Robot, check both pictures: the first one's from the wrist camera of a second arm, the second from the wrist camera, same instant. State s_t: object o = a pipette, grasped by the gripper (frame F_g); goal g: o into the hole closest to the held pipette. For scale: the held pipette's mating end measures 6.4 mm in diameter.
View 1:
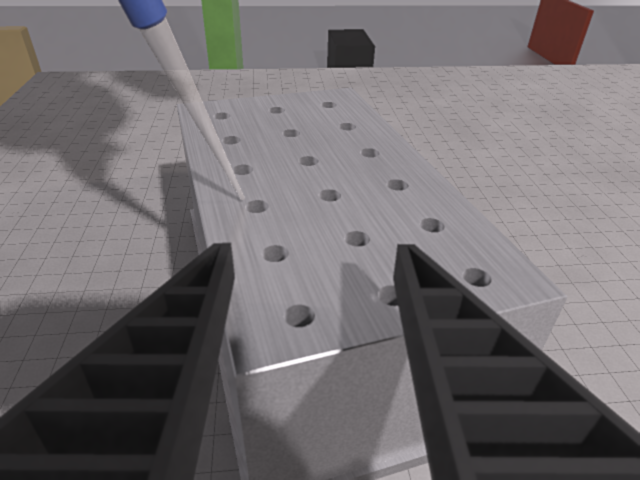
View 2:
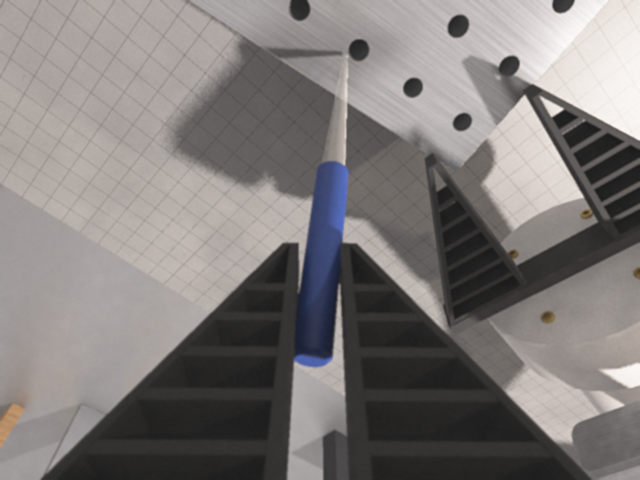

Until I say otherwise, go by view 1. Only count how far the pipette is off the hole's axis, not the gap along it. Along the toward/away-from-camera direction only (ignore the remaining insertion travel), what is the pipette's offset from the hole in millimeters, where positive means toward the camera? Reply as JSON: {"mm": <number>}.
{"mm": -2.3}
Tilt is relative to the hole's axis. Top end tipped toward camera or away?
toward
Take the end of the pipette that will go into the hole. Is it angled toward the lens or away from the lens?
Away from the lens
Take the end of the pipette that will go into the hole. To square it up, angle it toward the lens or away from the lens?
Toward the lens
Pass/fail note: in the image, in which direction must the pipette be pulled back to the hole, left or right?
Right
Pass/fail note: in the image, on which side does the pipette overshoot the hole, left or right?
Left
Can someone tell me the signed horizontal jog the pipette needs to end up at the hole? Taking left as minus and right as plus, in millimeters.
+4.0 mm
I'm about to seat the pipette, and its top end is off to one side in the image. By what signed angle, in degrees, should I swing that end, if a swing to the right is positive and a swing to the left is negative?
17°
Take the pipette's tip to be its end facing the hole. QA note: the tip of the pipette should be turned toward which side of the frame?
Left
